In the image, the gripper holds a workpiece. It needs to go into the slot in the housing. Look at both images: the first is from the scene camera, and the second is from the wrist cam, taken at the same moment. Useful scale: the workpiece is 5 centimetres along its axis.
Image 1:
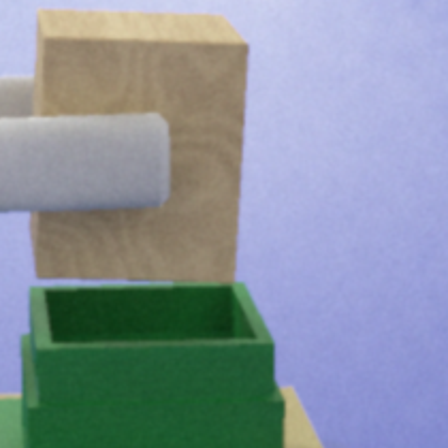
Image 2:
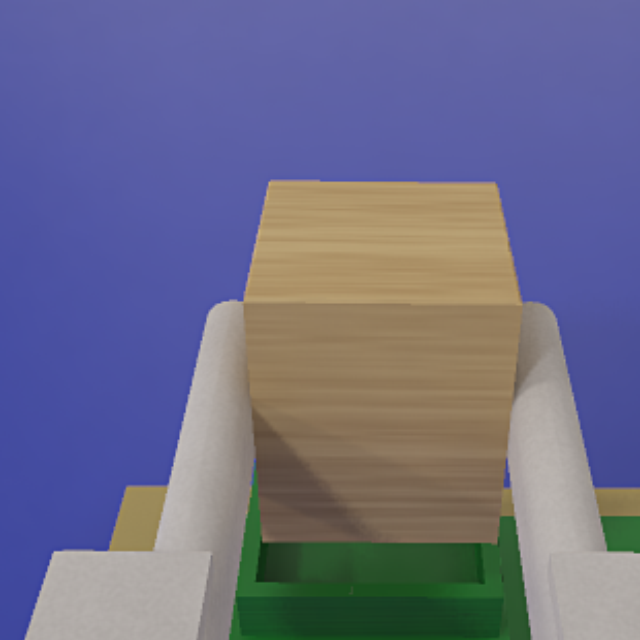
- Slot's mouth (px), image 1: (146, 313)
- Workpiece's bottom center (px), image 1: (127, 256)
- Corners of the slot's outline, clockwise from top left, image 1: (43, 289), (231, 285), (257, 339), (51, 343)
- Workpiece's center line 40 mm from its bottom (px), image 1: (136, 71)
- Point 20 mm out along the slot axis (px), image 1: (146, 223)
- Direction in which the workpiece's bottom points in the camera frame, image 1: [-0.04, 0.97, 0.25]
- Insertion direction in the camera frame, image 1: [0.01, 0.97, 0.24]
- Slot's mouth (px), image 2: (371, 500)
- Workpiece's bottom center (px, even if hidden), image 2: (380, 466)
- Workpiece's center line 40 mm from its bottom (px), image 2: (382, 287)
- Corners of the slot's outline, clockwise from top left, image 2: (274, 429), (469, 430), (485, 583), (255, 582)
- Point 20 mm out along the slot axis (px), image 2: (371, 426)
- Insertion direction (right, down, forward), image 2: [-0.01, 0.79, 0.62]
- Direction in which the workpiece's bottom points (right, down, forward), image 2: [-0.01, 0.82, 0.58]
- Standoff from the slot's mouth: 1.32 cm
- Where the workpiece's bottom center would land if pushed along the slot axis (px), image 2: (379, 514)
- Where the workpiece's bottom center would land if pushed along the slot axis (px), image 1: (128, 315)
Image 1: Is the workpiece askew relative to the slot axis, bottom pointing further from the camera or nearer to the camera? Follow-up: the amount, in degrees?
0°
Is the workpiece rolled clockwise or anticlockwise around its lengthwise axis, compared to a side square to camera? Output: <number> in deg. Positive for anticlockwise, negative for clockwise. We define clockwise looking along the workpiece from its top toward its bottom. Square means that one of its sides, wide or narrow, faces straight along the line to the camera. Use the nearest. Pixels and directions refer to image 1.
5
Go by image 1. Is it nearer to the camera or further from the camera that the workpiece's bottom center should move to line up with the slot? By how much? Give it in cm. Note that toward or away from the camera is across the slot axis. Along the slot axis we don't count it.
Further, 0.21 cm
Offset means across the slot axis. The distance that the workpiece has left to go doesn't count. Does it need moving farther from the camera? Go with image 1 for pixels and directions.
Yes.
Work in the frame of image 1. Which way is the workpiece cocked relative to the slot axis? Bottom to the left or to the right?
Left
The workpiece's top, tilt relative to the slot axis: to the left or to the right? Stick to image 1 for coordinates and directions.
Right
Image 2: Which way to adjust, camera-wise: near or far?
Far.
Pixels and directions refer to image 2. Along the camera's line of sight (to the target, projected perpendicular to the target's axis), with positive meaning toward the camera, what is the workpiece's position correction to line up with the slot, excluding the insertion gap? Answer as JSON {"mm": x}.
{"mm": -4.0}
